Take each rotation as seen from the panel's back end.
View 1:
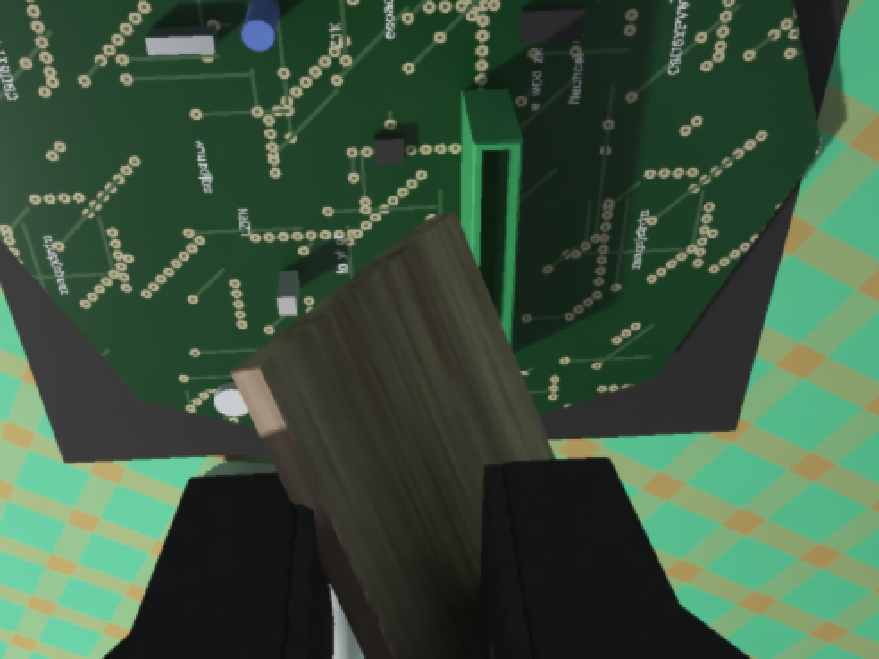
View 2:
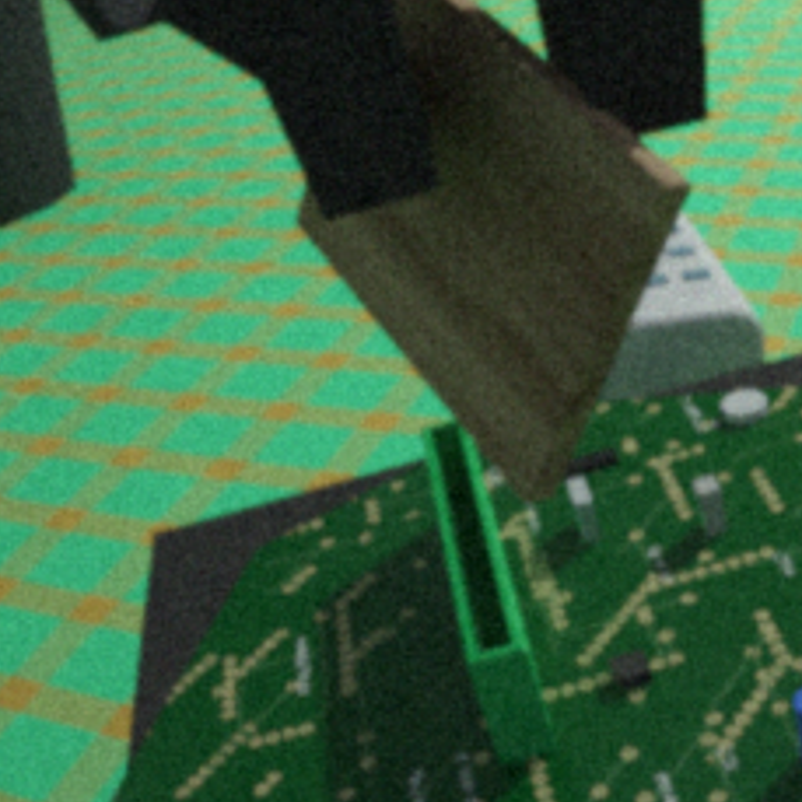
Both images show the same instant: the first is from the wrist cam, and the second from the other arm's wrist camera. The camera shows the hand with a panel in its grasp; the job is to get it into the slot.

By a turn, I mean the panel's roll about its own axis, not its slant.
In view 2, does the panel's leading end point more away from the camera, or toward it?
away
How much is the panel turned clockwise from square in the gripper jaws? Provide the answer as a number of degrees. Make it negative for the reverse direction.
-23
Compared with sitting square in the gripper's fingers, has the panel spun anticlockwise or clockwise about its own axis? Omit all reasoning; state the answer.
anticlockwise
